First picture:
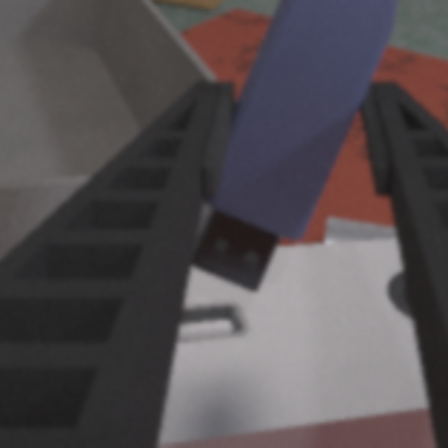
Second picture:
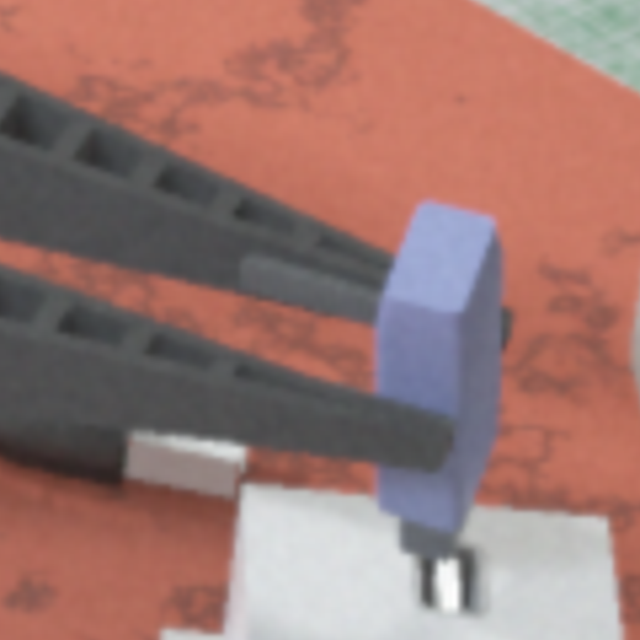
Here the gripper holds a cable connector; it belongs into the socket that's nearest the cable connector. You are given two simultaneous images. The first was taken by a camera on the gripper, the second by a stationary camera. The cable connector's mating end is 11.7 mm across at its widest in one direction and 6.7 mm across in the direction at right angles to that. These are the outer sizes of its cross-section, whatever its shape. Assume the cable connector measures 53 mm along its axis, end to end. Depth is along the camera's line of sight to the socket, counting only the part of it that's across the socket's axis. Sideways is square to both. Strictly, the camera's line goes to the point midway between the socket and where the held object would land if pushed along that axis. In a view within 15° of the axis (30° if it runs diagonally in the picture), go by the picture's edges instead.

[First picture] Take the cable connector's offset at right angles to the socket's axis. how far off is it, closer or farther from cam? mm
closer, 2.1 mm
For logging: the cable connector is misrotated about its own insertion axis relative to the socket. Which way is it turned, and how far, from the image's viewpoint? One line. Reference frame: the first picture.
clockwise 18.5 degrees
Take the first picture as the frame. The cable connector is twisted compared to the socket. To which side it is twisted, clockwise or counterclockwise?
Clockwise
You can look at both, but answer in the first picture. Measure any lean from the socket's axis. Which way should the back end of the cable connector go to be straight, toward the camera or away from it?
Away from the camera, by 2.1°.
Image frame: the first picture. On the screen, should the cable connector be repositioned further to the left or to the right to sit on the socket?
It should be repositioned further to the left.
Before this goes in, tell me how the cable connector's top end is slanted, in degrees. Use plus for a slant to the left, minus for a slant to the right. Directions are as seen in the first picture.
-16.7°
